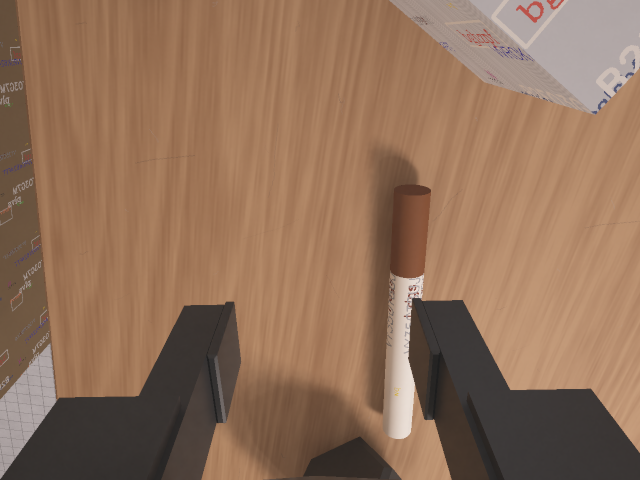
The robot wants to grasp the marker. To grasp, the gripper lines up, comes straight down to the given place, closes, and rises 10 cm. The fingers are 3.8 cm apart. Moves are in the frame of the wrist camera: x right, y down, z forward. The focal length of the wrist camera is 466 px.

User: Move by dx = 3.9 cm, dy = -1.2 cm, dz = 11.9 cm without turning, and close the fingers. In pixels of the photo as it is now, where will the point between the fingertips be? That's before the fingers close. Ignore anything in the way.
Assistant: [404, 256]

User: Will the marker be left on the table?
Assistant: No

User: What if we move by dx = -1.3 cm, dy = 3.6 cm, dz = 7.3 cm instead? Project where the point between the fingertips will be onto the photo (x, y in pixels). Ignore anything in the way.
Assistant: [288, 387]

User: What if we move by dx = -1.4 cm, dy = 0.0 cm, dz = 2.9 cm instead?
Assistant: [272, 310]

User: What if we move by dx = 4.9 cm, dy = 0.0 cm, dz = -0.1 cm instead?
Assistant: [549, 331]

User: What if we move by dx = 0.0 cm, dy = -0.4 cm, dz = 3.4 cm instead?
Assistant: [322, 294]
